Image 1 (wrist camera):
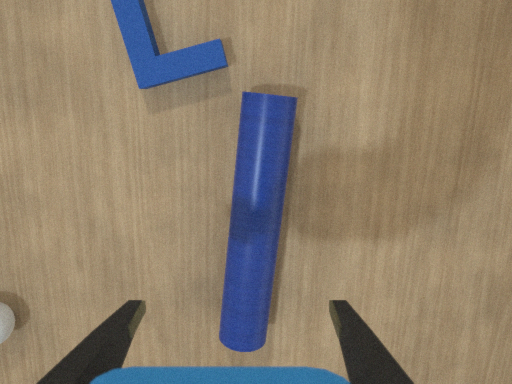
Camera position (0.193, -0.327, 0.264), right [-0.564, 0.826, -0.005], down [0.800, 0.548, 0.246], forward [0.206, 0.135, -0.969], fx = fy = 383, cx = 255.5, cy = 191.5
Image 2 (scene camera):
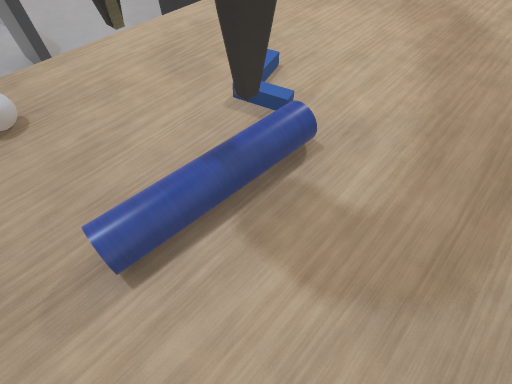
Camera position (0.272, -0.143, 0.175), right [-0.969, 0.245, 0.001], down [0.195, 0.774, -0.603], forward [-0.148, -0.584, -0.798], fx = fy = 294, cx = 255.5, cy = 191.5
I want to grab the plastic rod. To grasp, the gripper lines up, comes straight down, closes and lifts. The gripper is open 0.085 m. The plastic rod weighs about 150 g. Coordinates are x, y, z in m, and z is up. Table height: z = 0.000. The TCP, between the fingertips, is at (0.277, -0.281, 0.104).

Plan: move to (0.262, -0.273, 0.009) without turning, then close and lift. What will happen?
It's held firmly, and lifts cleanly.

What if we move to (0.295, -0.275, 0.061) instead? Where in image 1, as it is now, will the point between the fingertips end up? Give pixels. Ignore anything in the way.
(232, 294)

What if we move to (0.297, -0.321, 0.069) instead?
(160, 262)

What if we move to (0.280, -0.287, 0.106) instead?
(222, 305)

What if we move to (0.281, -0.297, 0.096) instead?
(205, 285)

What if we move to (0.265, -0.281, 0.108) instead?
(250, 291)

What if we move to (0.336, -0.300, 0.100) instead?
(142, 368)

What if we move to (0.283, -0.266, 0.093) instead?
(256, 317)

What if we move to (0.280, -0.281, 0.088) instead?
(235, 292)
